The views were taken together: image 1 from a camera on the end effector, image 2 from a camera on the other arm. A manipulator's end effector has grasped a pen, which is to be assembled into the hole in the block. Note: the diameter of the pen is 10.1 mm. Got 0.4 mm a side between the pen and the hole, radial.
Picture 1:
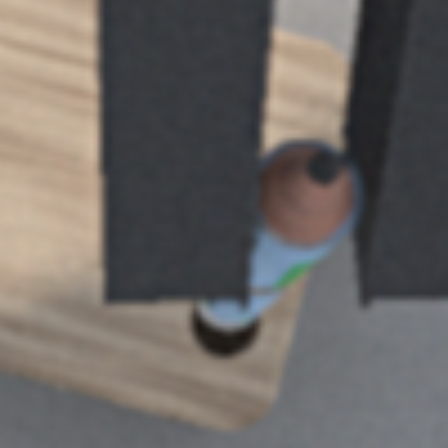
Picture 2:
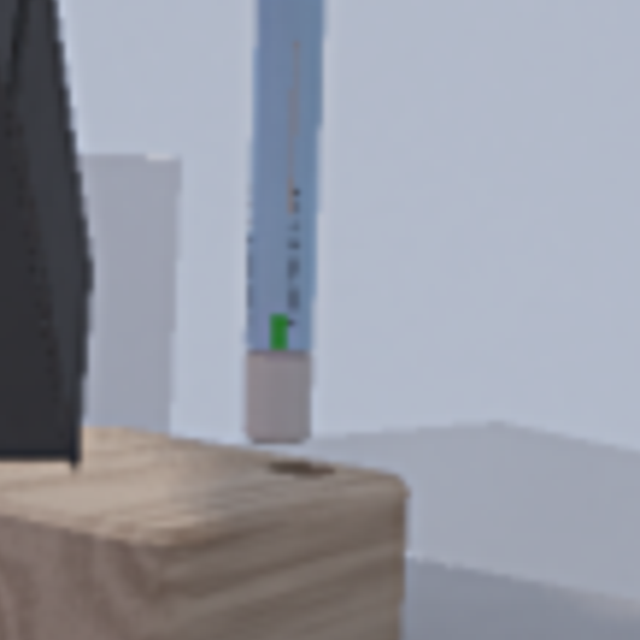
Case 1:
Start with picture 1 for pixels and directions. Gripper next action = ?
Shift the pen 4 mm down in the image. Then guide it straight in.
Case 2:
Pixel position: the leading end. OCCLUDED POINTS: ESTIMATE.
[229, 295]
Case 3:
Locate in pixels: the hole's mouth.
[225, 322]
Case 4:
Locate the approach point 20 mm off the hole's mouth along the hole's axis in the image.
[234, 315]
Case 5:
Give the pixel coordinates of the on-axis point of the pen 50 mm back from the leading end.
[252, 264]
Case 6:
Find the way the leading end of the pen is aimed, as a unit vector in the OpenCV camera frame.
[-0.01, 0.14, 0.99]
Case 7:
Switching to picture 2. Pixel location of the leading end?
[276, 440]
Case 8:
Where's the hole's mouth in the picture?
[299, 469]
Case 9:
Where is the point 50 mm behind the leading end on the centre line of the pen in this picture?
[287, 94]
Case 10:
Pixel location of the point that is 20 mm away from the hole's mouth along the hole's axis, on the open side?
[305, 331]
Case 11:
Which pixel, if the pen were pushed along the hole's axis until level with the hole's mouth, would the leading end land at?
[275, 466]
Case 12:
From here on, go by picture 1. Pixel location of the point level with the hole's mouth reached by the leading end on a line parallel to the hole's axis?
[227, 297]
